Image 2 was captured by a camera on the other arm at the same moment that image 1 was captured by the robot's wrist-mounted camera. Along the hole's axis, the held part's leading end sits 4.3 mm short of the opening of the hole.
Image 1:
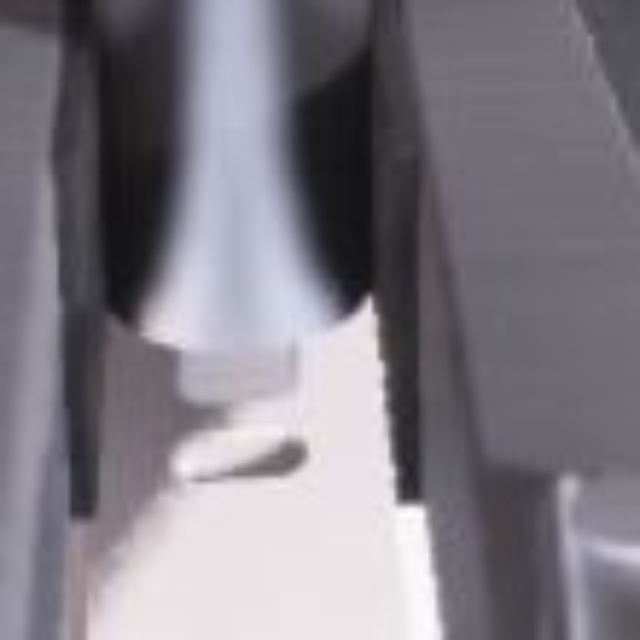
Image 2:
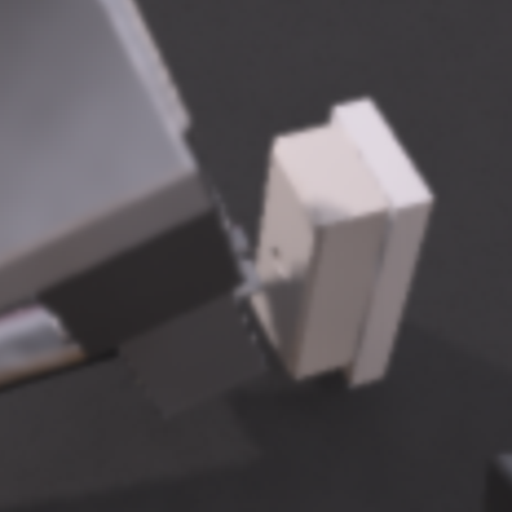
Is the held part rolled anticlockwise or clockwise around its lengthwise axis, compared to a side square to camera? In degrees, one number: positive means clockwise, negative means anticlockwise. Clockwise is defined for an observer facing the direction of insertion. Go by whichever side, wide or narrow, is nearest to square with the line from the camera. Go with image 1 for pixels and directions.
-3
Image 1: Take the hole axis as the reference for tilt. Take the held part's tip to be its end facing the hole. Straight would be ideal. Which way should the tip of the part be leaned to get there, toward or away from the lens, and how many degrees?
Away from the lens, 4°
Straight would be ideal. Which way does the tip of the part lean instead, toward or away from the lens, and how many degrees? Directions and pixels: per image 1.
Toward the lens, 4°
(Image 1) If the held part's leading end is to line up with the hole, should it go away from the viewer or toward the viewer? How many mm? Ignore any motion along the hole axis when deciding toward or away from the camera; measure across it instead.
toward, 1 mm
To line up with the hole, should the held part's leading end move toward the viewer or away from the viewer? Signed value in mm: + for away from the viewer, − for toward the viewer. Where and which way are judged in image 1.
-1
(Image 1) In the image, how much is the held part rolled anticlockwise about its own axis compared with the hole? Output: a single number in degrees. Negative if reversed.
+1
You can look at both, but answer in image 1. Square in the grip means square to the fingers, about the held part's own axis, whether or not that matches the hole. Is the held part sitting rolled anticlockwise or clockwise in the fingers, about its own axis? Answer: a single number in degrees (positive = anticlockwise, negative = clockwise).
+3
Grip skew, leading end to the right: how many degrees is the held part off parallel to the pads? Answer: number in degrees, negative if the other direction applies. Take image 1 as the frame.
-1
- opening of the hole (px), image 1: x=238, y=455
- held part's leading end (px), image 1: x=239, y=387
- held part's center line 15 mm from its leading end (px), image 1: x=236, y=181
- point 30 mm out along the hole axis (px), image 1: x=226, y=61
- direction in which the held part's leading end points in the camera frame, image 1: [-0.02, 0.84, 0.54]
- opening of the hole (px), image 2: x=280, y=265
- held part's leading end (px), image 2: x=256, y=275
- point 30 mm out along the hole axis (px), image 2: x=113, y=311
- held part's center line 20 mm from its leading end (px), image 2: x=145, y=309
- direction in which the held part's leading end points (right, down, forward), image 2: [0.95, -0.29, 0.11]
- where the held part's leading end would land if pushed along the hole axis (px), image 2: x=279, y=269
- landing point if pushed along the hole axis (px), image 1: x=240, y=437
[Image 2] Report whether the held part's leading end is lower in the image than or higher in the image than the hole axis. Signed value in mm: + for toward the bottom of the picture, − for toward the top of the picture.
+1
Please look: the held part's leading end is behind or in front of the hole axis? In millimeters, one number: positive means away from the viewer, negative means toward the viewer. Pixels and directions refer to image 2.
+1
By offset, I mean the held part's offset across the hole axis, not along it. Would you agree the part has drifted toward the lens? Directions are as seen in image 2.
No
